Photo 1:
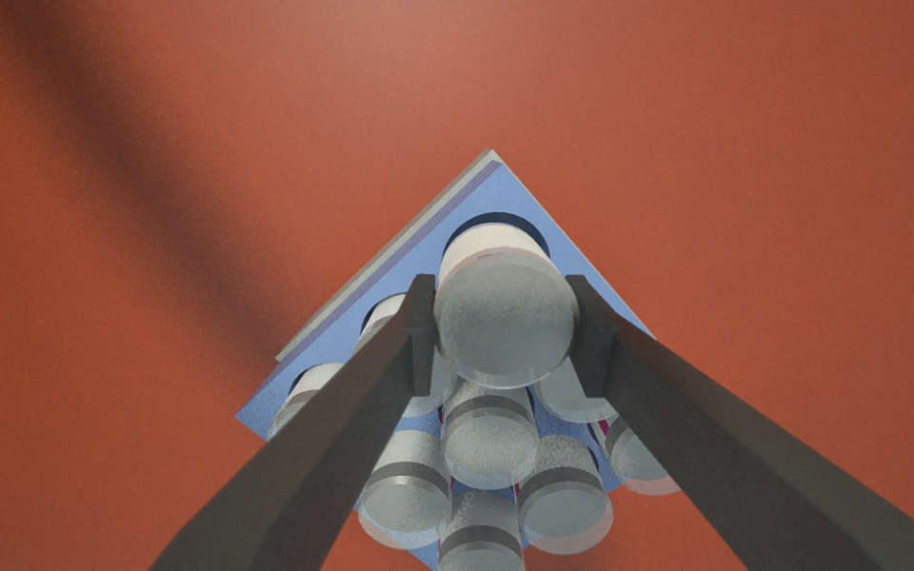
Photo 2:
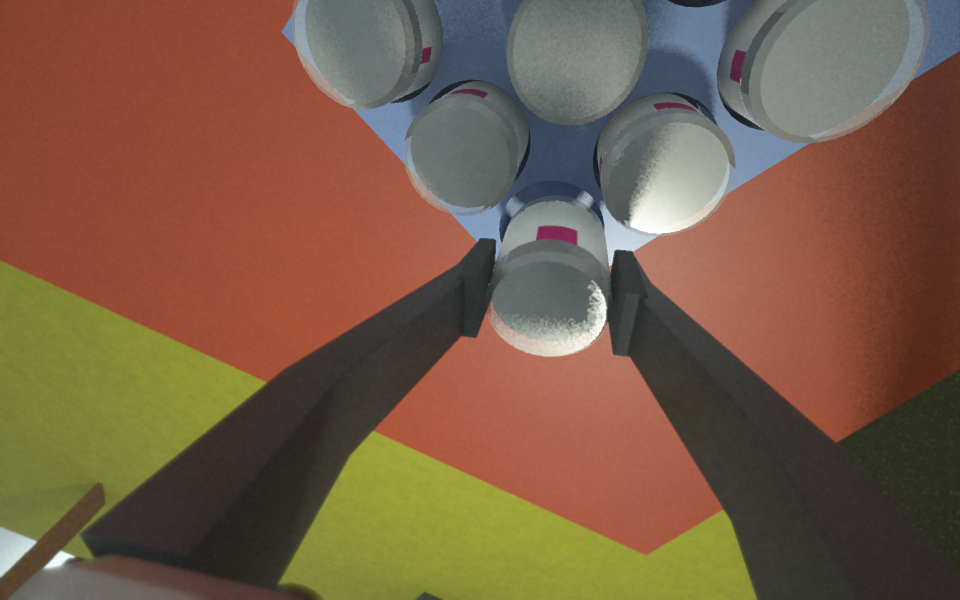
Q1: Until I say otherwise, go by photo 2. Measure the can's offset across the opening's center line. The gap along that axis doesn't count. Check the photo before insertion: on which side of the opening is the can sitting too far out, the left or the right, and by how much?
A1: The right, 2 mm
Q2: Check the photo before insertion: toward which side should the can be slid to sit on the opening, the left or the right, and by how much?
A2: The left, 2 mm
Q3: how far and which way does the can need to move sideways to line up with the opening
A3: 2 mm left
